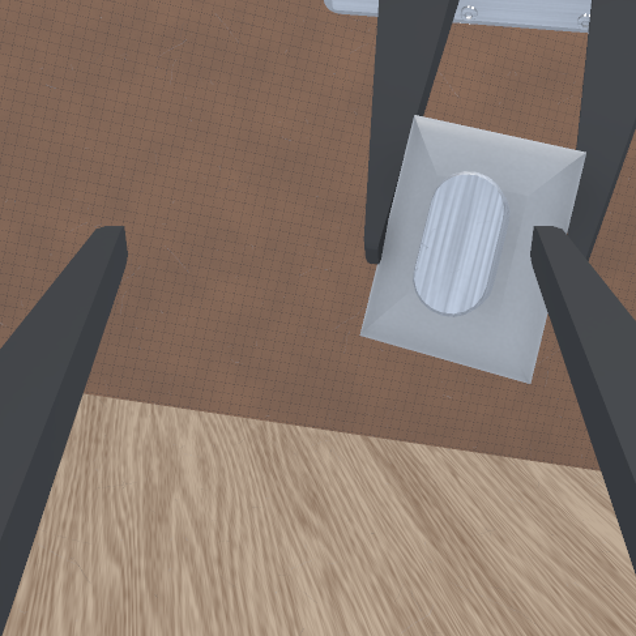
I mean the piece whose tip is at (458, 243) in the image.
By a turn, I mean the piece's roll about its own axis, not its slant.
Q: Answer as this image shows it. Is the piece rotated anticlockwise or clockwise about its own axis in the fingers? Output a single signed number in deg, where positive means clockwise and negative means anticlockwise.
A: 6
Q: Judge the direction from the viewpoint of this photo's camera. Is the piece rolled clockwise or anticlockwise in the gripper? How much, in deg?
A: clockwise, 6°
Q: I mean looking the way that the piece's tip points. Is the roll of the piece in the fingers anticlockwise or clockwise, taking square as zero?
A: anticlockwise
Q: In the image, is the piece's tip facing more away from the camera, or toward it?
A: toward
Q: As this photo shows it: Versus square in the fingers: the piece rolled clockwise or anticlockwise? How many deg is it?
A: clockwise, 6°
